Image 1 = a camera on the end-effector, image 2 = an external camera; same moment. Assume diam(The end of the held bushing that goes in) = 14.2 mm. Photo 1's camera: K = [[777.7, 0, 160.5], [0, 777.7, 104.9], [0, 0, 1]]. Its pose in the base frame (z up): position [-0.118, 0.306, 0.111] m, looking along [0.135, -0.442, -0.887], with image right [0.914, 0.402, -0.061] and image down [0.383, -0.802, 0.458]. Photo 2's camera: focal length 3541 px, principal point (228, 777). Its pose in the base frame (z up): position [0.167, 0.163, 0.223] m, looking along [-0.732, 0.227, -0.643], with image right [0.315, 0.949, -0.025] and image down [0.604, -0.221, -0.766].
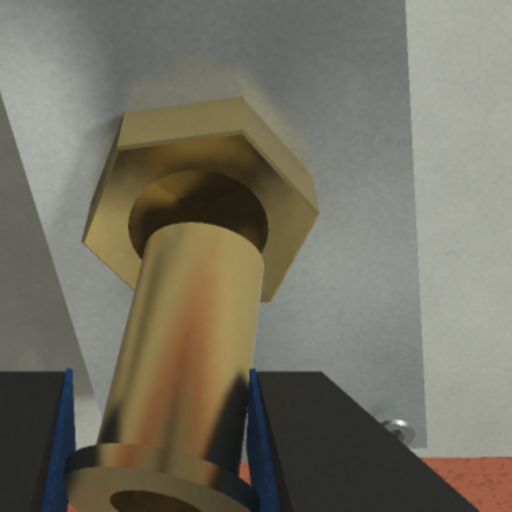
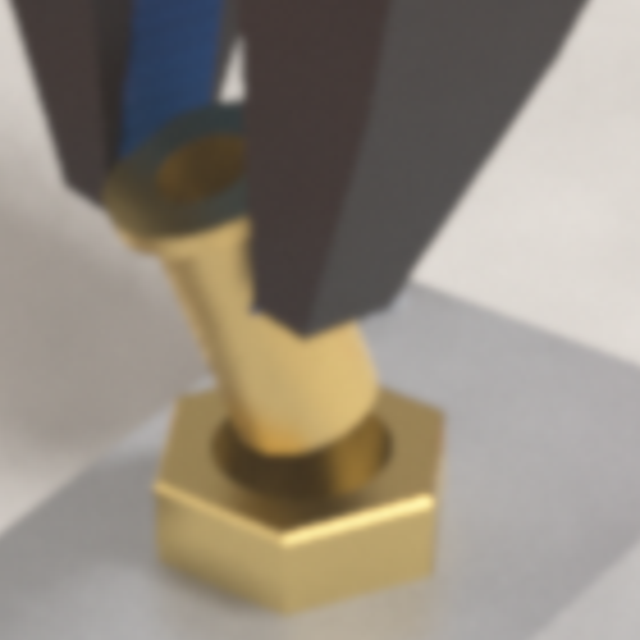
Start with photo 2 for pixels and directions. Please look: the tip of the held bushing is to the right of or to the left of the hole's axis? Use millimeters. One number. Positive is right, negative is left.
0

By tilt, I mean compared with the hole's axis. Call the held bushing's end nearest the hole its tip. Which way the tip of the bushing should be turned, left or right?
It should be turned to the left.

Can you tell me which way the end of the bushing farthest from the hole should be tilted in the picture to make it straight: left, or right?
Right

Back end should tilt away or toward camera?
away

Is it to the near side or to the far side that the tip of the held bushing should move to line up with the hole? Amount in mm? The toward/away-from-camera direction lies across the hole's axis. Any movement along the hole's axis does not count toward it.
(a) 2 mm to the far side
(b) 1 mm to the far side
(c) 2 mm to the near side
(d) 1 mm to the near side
b

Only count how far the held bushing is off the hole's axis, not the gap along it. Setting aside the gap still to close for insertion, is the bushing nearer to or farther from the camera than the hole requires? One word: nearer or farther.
nearer
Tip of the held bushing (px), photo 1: (203, 259)
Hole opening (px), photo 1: (197, 229)
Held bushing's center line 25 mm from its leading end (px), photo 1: (164, 476)
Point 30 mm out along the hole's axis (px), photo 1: (191, 428)
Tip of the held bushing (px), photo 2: (306, 400)
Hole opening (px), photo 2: (301, 445)
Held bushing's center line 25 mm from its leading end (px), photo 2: (216, 195)
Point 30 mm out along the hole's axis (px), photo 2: (298, 167)
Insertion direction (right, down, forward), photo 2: [0.02, 0.77, 0.64]
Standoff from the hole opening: 6 mm
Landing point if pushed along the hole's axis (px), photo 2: (306, 449)
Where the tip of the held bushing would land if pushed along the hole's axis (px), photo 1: (204, 230)
